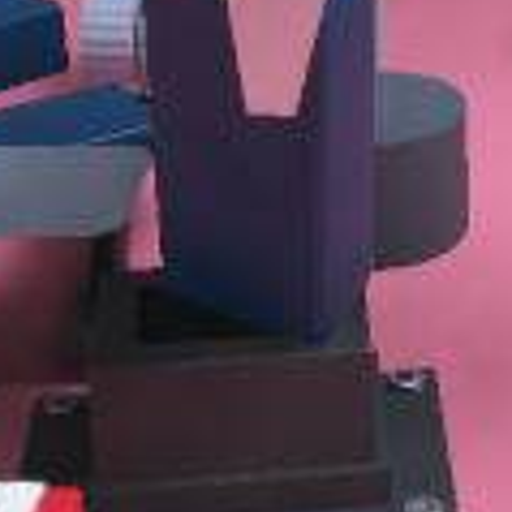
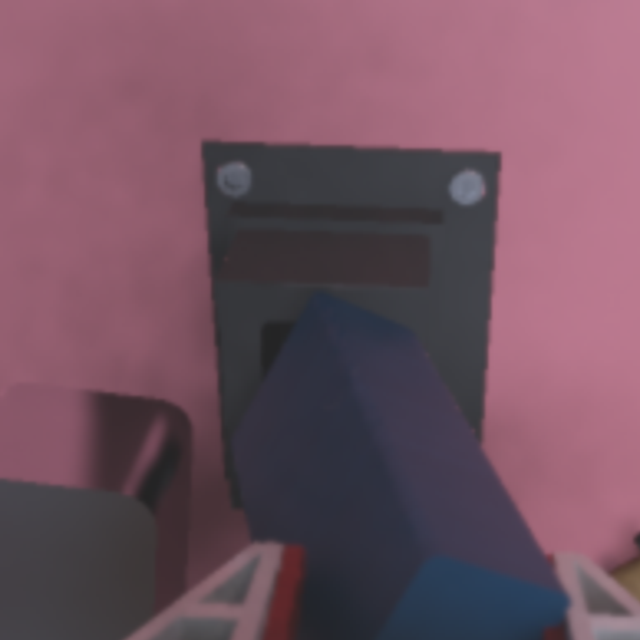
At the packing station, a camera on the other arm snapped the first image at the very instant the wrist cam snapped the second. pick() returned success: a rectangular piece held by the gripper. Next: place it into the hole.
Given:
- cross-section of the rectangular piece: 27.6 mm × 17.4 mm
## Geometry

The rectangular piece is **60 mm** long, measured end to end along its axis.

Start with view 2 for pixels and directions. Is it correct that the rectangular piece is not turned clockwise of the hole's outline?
No

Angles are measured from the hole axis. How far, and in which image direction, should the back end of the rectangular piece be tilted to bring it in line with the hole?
16° to the left

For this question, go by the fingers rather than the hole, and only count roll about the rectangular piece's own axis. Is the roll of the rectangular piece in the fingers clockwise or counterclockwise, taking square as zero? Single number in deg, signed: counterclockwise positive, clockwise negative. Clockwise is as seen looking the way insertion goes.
-29

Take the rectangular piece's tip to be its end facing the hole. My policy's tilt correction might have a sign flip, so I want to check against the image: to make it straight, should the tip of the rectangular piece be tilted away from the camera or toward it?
The tip should be tilted toward the camera.

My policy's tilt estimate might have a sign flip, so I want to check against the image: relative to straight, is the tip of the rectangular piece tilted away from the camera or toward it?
The tip is tilted away from the camera.

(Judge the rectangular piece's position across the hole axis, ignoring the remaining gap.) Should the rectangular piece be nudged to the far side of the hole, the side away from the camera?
Yes

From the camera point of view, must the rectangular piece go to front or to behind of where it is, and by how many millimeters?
To behind, 6 mm
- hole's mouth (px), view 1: [231, 308]
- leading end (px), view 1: [267, 281]
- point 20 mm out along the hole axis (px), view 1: [223, 189]
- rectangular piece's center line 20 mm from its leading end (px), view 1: [265, 183]
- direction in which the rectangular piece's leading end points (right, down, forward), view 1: [-0.08, 0.79, 0.61]
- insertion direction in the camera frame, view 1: [0.00, 0.93, 0.37]
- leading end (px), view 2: [323, 389]
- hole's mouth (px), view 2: [324, 406]
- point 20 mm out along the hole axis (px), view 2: [308, 485]
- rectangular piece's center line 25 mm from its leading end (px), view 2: [359, 485]
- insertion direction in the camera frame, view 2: [0.00, -0.45, 0.89]
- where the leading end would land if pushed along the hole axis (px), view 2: [326, 374]
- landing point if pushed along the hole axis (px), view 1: [269, 306]
